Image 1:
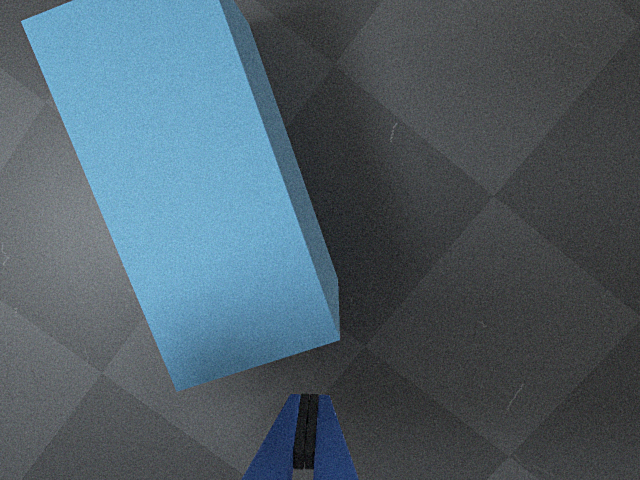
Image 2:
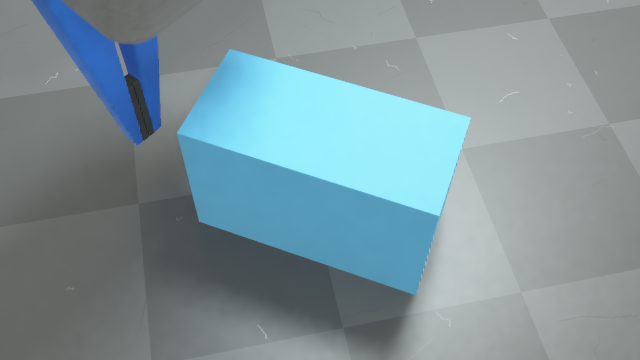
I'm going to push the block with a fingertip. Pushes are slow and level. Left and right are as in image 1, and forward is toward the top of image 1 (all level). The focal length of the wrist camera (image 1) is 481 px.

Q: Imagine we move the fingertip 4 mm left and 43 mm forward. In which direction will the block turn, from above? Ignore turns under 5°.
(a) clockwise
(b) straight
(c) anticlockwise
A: c
